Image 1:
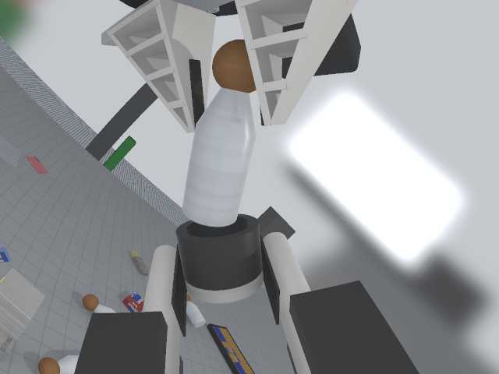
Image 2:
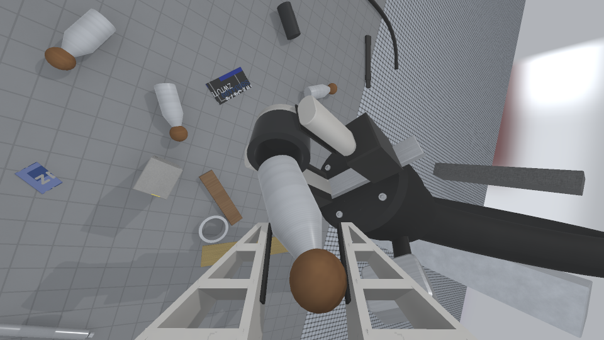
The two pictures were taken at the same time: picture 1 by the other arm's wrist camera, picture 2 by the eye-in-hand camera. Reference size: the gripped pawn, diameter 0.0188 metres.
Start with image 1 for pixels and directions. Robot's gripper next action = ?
Swing the gripped pawn's back end 16° left and 12° away from the camera, pivoting on its leading end. Shift the gripped pawn 2.1 mm right and 2.2 mm away from the camera. Then guide it straight in.

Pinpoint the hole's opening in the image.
[217, 225]

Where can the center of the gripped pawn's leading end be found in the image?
[209, 213]

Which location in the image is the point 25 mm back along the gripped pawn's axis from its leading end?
[223, 141]

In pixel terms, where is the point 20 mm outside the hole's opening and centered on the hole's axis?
[210, 168]

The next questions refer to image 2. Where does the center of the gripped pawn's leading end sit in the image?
[278, 170]

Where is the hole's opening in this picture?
[278, 157]

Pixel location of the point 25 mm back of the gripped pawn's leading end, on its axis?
[294, 215]

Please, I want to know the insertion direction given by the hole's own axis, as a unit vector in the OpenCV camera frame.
[0.02, -0.73, 0.68]

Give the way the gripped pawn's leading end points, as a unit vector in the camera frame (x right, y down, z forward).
[-0.32, -0.66, 0.68]

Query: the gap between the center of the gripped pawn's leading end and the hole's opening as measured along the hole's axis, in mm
5.3

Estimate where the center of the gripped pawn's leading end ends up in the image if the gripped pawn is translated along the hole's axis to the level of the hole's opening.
[279, 162]

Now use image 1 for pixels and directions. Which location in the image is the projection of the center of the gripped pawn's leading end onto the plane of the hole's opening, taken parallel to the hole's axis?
[211, 228]

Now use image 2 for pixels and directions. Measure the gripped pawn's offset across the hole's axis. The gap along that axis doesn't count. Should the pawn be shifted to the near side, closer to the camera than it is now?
Yes
